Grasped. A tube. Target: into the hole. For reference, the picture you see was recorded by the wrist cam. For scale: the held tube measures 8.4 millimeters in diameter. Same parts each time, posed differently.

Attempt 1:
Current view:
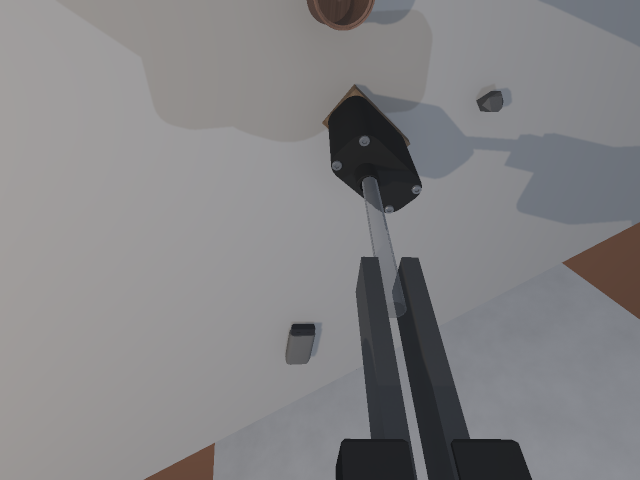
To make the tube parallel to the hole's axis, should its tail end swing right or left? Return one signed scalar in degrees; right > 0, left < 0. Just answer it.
0
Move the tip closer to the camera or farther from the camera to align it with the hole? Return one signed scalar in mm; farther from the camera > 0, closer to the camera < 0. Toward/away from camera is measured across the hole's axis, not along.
2.2
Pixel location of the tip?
(369, 183)
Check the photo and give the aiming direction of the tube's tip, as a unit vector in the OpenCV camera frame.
[0.03, -0.58, 0.81]
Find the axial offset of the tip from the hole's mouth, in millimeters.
1.2 mm

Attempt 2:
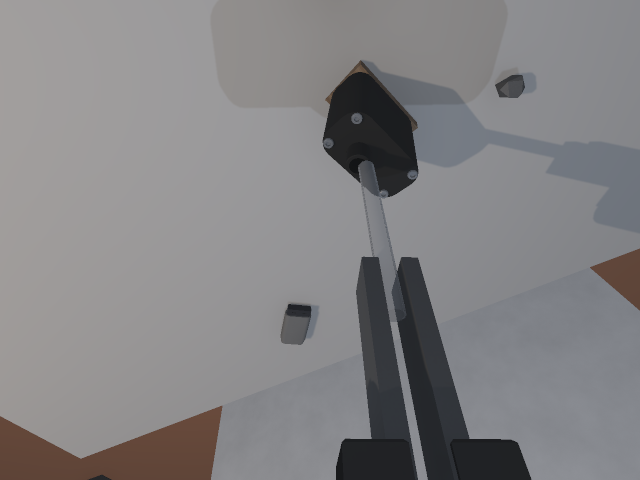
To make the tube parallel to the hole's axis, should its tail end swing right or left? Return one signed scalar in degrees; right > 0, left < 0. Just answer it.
-7
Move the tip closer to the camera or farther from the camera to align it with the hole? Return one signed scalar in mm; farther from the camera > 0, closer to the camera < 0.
-0.3
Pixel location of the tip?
(366, 167)
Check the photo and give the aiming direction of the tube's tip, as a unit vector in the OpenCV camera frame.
[0.00, -0.69, 0.72]
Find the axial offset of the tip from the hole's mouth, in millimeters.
0.7 mm

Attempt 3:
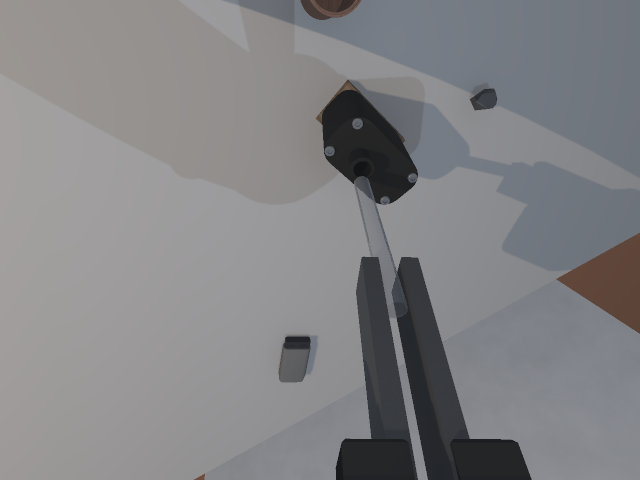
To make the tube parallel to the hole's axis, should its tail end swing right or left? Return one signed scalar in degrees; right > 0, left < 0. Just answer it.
-1
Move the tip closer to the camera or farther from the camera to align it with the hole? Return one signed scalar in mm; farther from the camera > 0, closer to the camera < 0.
-7.5
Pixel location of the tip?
(361, 182)
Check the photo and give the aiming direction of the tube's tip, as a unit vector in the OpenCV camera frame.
[-0.02, -0.58, 0.81]
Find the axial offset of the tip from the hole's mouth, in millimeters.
0.5 mm

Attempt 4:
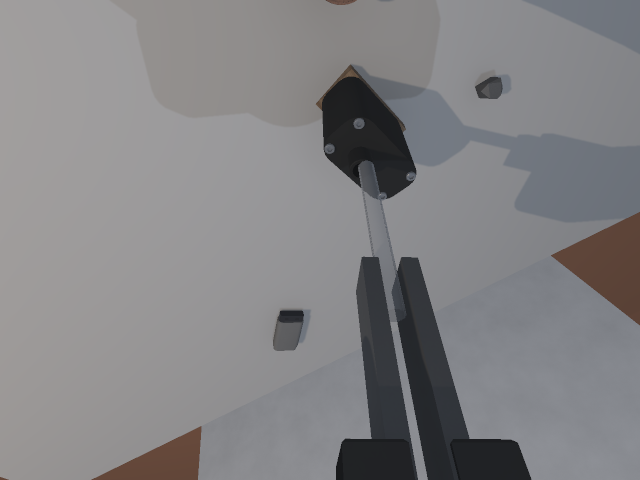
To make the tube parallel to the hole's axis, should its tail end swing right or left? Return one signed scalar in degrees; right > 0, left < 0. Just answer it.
0
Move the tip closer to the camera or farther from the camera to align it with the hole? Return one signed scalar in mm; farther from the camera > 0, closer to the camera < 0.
2.0
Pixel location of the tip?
(366, 167)
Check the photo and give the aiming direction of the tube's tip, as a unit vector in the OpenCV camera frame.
[0.00, -0.69, 0.72]
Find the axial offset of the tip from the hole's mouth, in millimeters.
0.8 mm
